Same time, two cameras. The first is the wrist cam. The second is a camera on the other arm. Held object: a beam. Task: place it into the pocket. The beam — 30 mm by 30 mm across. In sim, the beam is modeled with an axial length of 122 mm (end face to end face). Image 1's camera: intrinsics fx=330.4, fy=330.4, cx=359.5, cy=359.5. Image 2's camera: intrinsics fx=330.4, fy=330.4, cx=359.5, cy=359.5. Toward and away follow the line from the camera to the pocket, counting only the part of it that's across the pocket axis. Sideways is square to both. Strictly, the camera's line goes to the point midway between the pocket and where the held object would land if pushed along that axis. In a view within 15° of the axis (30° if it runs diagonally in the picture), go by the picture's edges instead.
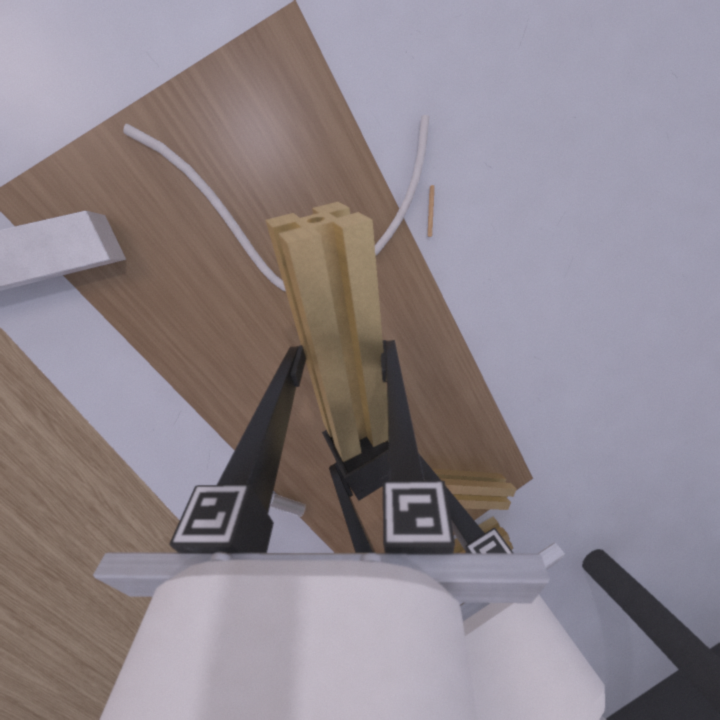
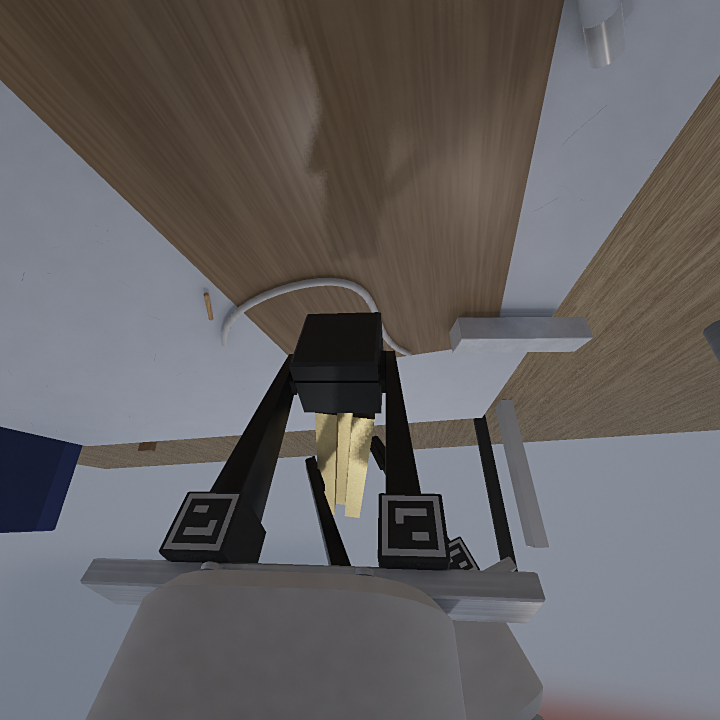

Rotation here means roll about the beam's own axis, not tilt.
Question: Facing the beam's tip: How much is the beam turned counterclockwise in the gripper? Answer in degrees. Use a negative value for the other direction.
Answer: -28

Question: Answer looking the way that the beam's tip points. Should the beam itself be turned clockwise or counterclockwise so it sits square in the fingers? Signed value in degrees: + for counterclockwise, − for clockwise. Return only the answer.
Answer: -28

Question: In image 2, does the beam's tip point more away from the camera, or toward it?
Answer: toward

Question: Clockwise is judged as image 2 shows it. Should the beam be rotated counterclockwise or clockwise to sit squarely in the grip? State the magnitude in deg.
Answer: counterclockwise, 28°

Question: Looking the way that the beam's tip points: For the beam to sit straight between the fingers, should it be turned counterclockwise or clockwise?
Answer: clockwise
